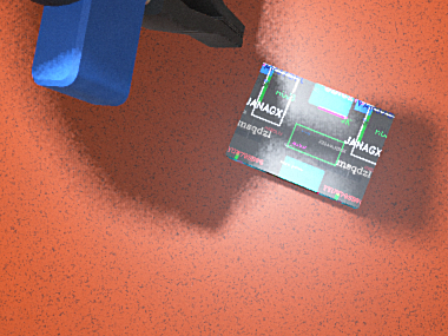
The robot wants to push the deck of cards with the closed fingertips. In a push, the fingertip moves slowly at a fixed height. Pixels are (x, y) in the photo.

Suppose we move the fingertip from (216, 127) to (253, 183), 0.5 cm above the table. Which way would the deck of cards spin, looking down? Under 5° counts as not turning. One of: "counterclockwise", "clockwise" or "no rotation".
counterclockwise
